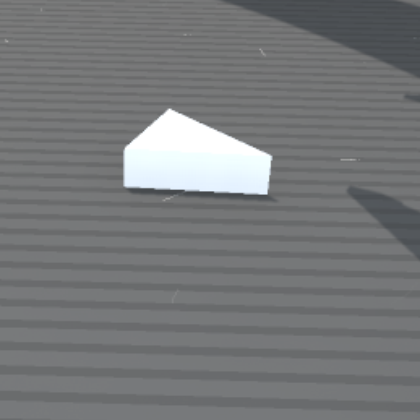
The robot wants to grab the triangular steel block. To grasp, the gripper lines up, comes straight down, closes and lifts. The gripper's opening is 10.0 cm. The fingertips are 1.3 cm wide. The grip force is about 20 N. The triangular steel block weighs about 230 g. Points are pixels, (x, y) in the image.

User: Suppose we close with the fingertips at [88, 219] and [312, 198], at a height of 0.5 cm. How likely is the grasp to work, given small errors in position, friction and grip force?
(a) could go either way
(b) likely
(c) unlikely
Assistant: c
